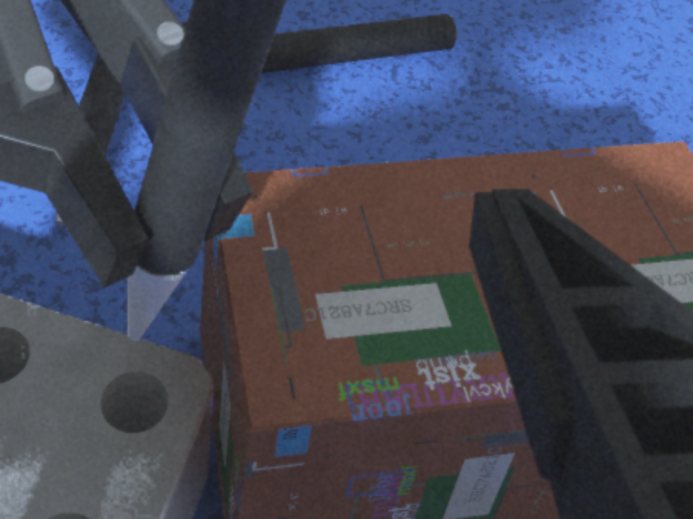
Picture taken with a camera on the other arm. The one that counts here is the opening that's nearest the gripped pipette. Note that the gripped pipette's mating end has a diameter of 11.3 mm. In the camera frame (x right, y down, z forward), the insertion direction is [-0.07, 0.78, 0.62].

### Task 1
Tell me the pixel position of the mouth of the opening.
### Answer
(134, 401)
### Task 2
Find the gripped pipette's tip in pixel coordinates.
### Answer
(134, 335)
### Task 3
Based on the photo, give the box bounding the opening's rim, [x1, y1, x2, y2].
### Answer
[100, 371, 168, 433]
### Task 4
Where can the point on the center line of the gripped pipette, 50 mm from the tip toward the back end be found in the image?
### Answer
(195, 139)
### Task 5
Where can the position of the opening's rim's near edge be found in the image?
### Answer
(135, 433)
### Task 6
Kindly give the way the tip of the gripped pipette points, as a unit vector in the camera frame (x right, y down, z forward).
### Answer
[-0.26, 0.77, 0.58]
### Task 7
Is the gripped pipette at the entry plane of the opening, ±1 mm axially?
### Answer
No
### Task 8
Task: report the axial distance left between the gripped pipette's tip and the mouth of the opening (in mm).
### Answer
21.8 mm
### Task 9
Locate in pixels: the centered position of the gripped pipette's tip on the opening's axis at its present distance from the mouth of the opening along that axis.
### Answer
(133, 335)
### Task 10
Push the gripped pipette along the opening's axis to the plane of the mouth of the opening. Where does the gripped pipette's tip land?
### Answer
(135, 402)
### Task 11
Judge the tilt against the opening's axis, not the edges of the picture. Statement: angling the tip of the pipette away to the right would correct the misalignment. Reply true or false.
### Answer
true
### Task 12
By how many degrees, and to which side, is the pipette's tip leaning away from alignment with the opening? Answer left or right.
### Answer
11 degrees, left
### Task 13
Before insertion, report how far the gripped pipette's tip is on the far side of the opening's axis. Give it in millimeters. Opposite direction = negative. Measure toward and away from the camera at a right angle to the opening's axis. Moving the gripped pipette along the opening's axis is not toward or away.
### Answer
-0.2
